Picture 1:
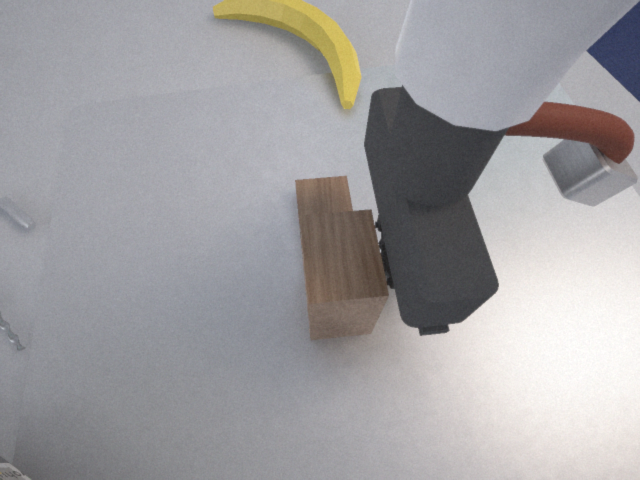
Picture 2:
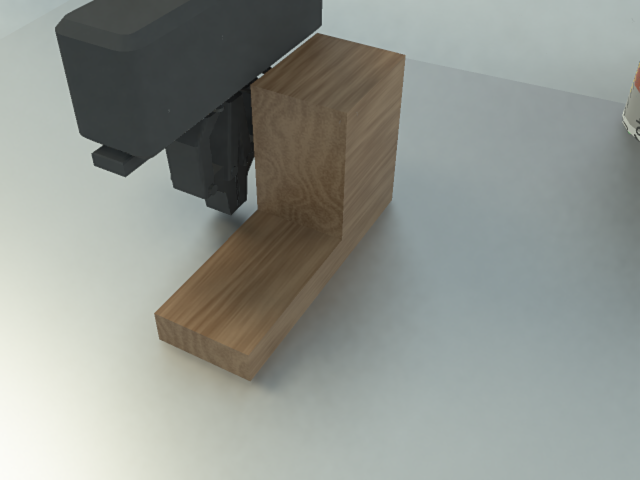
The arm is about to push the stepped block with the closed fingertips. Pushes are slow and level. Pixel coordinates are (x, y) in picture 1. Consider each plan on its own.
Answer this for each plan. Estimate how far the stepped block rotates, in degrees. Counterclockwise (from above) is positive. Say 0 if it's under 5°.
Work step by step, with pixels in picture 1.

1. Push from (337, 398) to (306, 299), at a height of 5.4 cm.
Center of mass: (335, 265)
Looking along the push, its line passes 2.6 cm left of the center of mass.
Pushing on the left turns it clockwise.
Answer: -13

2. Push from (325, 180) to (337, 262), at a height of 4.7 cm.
Center of mass: (335, 265)
The line of the push goes through the center of mass.
That leaves almost no lever to turn it.
Answer: 0

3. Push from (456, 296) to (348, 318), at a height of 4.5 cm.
Center of mass: (335, 265)
Looking along the push, its line passes 3.9 cm left of the center of mass.
Pushing on the left turns it clockwise.
Answer: -21
